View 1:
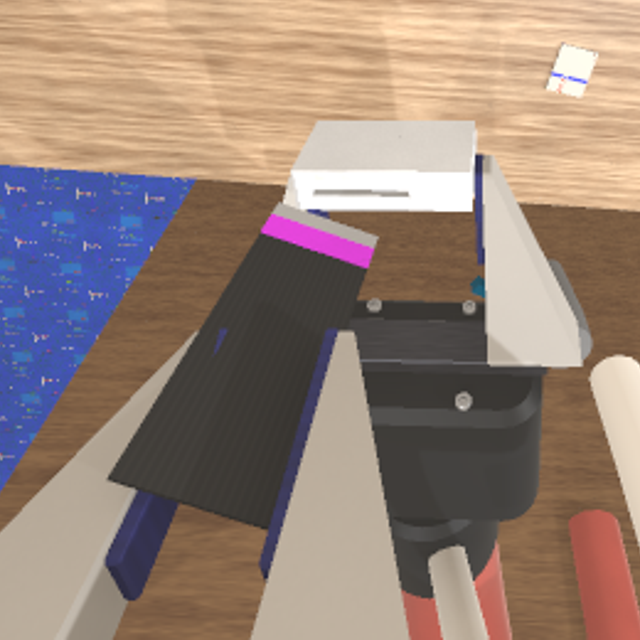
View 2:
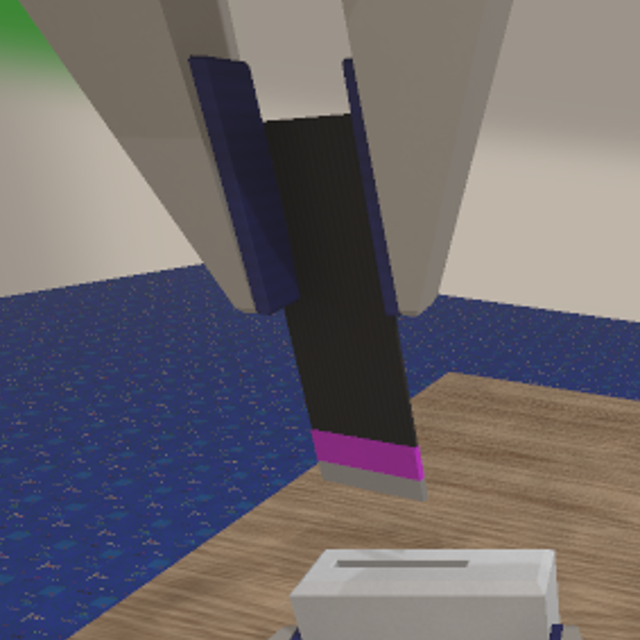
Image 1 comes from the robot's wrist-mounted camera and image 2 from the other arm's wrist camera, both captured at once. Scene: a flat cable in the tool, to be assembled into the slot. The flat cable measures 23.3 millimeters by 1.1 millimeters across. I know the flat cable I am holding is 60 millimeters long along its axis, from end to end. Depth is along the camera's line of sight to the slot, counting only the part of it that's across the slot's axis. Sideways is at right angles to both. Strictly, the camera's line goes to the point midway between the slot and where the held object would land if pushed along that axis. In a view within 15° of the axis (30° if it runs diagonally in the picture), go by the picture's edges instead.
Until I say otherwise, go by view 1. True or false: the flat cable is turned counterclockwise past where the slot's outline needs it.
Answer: False
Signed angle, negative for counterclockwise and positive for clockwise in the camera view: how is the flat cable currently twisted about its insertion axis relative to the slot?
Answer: 21.3°
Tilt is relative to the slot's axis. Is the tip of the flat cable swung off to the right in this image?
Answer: Yes.
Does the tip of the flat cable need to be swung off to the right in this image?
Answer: No.
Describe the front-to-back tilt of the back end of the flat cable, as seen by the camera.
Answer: Leaning toward the camera
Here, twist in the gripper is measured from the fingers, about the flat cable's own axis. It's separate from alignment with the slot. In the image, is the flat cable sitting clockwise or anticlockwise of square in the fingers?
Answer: clockwise
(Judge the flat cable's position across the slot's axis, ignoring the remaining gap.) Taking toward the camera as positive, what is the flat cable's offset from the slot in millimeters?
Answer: 1.3 mm
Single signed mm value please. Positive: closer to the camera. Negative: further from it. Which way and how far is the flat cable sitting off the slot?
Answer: 1.3
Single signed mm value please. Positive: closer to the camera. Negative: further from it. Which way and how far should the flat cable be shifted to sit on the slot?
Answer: -1.3
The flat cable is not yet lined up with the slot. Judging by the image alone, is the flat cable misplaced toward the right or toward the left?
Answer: Toward the left
